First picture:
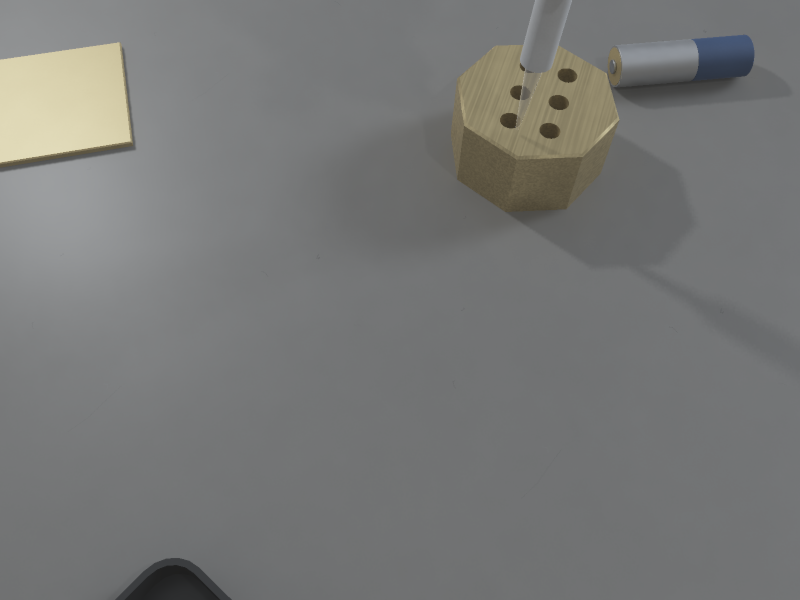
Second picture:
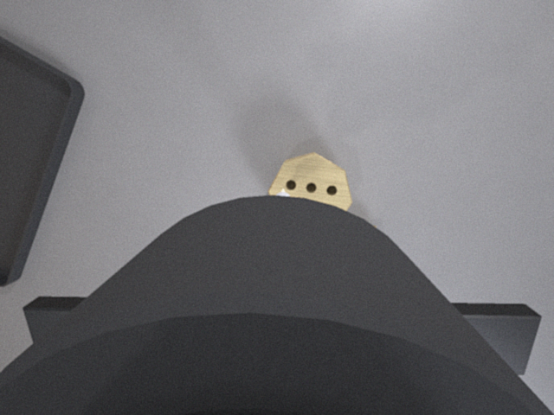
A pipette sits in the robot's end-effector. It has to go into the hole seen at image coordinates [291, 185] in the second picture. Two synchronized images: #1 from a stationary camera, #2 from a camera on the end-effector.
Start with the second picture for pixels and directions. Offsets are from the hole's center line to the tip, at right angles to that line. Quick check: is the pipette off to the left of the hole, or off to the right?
It's off to the left.
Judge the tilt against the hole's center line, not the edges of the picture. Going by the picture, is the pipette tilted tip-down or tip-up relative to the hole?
tip-up
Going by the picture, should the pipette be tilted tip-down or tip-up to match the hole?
tip-down
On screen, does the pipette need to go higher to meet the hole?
Yes
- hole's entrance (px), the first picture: (510, 120)
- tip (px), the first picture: (516, 129)
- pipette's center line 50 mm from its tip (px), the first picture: (542, 37)
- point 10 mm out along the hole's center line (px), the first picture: (513, 104)
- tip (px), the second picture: (283, 189)
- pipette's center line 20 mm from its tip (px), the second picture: (282, 194)
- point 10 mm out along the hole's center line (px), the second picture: (290, 186)
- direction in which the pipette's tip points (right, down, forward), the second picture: [0.03, -0.28, 0.96]
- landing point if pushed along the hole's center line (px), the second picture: (283, 189)
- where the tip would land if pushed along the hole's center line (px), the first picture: (516, 132)
